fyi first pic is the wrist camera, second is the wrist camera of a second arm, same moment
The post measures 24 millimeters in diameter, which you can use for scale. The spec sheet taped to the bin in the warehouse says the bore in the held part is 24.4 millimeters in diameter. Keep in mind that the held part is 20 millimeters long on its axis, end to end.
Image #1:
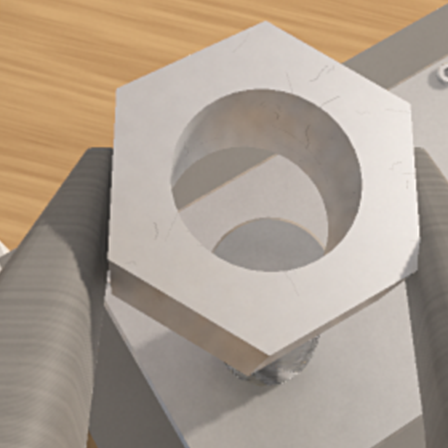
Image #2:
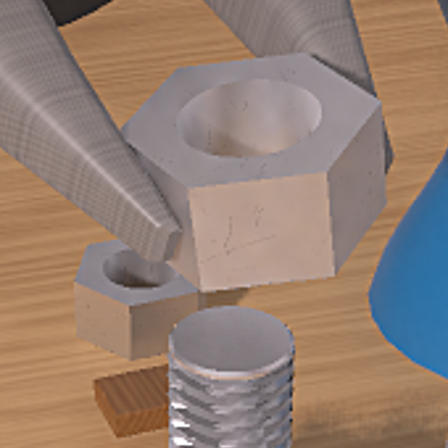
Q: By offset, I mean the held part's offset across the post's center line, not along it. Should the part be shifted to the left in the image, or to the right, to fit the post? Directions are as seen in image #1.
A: It should be shifted to the right.
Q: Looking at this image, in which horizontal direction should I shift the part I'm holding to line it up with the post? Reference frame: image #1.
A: To the right.
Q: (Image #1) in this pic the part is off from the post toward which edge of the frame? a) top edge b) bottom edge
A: a
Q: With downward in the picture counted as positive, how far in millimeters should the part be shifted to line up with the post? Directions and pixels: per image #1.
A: +2.6 mm
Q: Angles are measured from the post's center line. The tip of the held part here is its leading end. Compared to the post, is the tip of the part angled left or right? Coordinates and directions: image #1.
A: Left.
